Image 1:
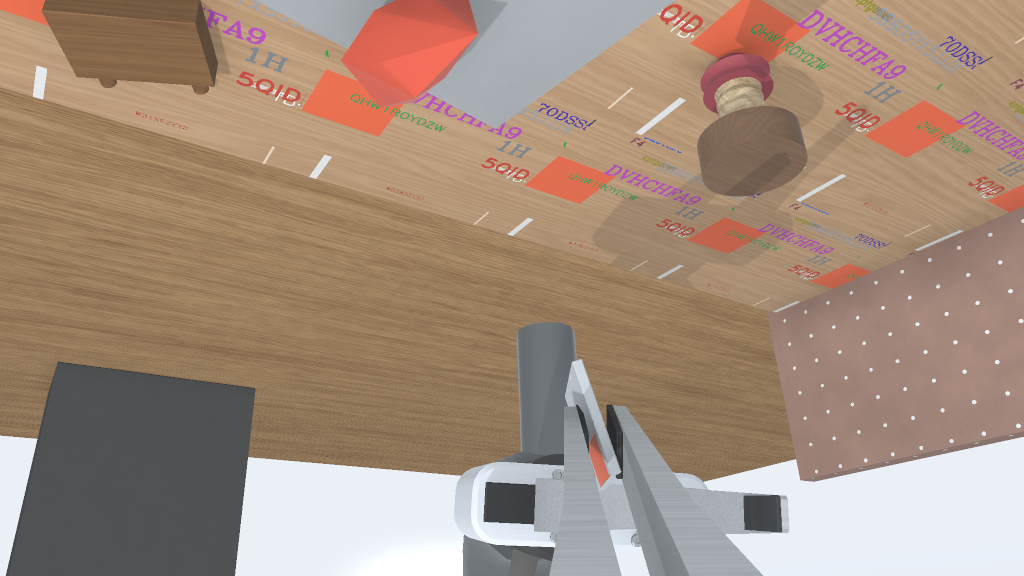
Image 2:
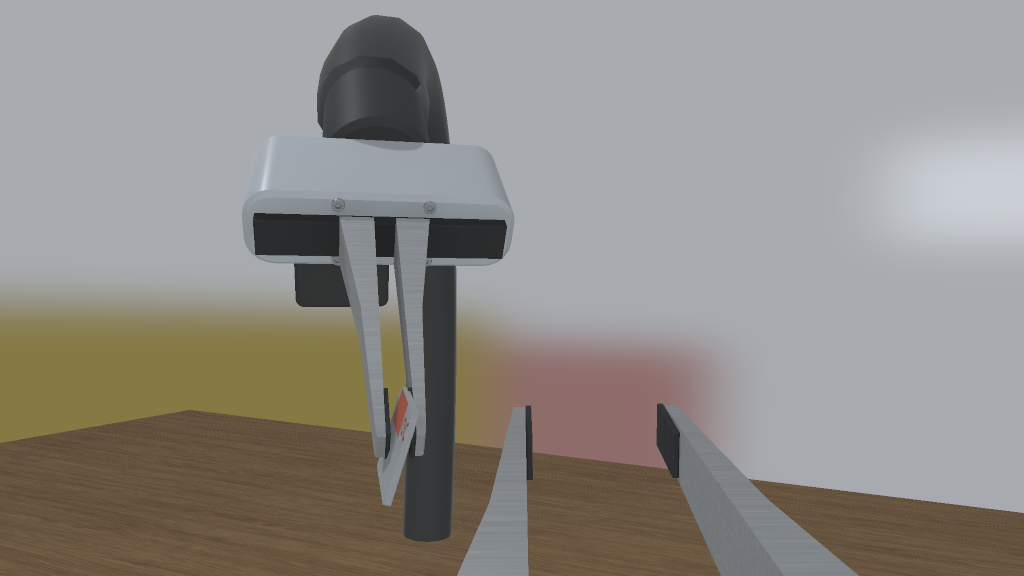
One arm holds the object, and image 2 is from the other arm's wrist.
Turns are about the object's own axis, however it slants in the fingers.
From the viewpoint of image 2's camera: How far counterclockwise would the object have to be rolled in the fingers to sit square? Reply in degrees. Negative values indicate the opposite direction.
16.5

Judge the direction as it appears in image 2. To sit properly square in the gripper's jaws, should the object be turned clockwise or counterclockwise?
Counterclockwise

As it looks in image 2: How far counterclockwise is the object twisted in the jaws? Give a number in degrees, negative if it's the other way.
-16.5
